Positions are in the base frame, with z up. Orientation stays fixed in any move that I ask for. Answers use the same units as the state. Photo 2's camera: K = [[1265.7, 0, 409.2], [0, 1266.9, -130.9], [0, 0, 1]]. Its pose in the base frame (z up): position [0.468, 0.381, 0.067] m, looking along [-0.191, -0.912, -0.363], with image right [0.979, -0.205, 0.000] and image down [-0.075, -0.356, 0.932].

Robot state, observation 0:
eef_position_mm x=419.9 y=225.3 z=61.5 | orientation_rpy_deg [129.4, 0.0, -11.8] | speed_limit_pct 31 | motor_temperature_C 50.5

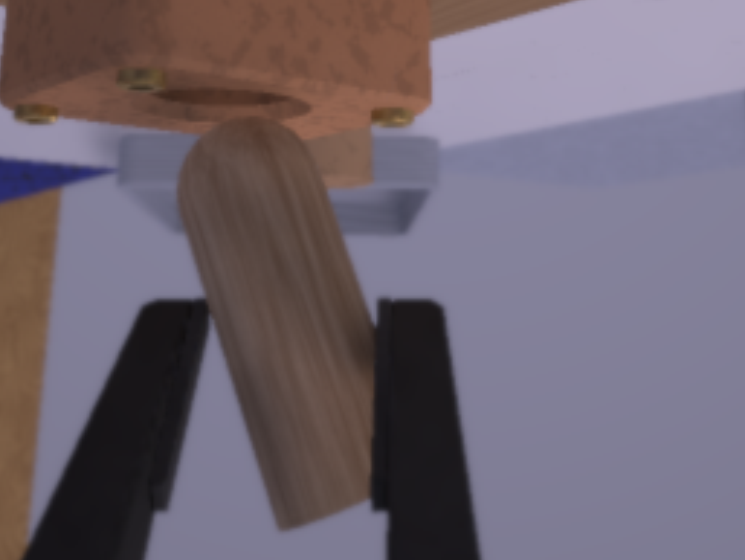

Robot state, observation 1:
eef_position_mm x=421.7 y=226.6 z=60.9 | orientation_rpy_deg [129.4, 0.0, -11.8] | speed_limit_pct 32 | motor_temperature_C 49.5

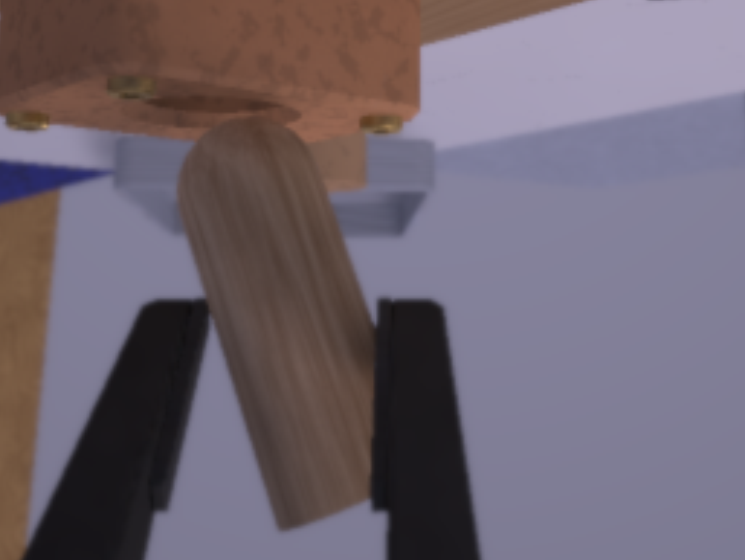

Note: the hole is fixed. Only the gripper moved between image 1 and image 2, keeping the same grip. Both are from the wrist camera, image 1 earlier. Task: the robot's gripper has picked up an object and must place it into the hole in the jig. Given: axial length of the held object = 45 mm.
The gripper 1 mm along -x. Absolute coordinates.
x=420.7 y=226.6 z=60.9
